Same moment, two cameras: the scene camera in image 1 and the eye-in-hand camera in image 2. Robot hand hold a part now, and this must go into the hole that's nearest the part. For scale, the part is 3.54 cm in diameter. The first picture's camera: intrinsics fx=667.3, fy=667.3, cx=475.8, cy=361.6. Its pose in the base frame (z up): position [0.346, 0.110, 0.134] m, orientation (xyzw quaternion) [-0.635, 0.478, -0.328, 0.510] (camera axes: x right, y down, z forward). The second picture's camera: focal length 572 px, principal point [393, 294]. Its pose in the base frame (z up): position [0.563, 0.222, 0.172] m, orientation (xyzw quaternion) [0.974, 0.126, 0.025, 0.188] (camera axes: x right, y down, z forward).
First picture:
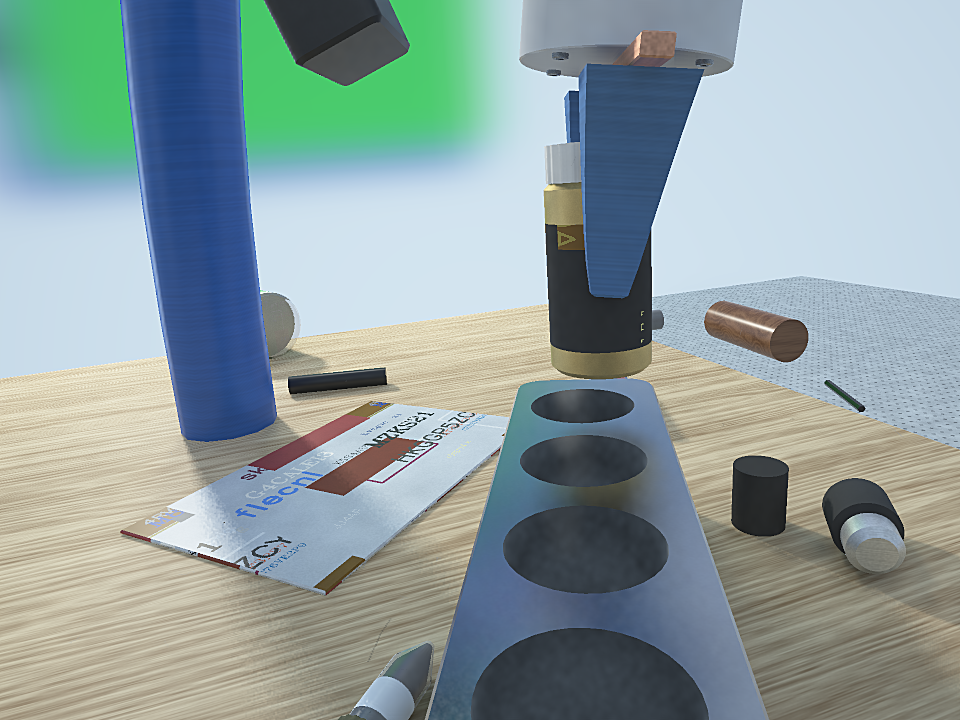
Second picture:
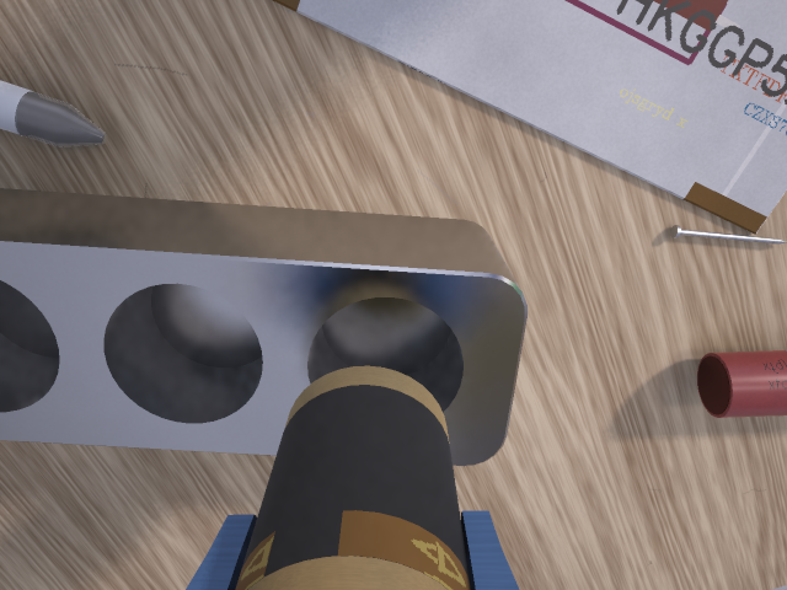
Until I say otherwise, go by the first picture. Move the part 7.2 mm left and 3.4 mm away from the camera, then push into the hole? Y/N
Yes. It's already straight, so go ahead.
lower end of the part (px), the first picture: [601, 366]
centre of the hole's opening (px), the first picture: [581, 404]
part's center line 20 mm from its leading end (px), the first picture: [599, 311]
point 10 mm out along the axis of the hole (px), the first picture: [581, 379]
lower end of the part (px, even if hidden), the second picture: [367, 431]
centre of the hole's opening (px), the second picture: [385, 369]
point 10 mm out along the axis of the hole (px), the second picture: [385, 390]
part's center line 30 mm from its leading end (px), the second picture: [359, 533]
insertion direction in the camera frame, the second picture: [0.00, -0.37, 0.93]
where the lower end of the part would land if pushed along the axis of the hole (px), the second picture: [369, 393]
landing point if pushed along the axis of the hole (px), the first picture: [601, 407]
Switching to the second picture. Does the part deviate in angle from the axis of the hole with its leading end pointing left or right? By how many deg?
0°
